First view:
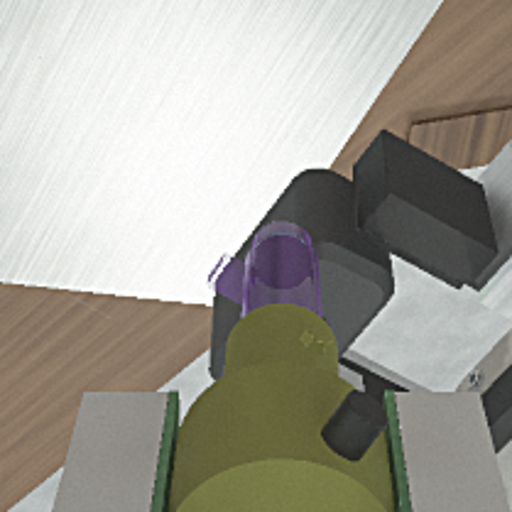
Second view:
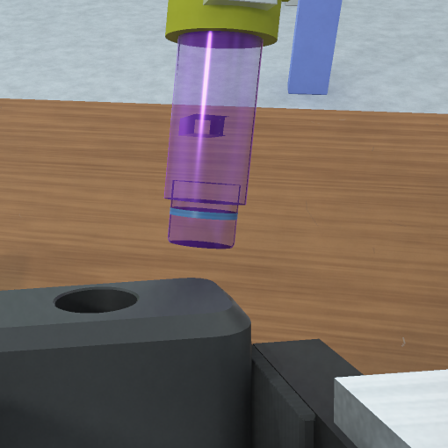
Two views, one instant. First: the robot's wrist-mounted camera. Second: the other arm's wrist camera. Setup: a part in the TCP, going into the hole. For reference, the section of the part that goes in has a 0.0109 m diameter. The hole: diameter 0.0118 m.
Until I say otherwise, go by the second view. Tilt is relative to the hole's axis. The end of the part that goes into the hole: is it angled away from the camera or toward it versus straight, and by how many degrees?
Toward the camera, 6.5°
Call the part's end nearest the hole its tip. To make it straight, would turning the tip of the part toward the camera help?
No
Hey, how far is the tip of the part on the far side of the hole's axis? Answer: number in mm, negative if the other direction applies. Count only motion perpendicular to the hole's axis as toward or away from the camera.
17.9
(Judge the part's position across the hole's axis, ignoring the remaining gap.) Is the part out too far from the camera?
Yes
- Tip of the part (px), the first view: x=282, y=246
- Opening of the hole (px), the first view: x=299, y=333
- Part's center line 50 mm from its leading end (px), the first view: x=281, y=425
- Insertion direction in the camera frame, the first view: [-0.01, -0.44, 0.90]
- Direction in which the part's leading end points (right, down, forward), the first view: [0.00, -0.29, 0.96]
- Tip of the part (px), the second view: x=200, y=244
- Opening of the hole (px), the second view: x=95, y=299
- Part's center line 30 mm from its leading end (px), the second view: x=218, y=56
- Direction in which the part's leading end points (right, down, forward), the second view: [-0.07, 0.99, 0.13]
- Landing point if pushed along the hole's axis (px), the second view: x=200, y=263
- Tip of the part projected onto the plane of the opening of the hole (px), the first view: x=282, y=235
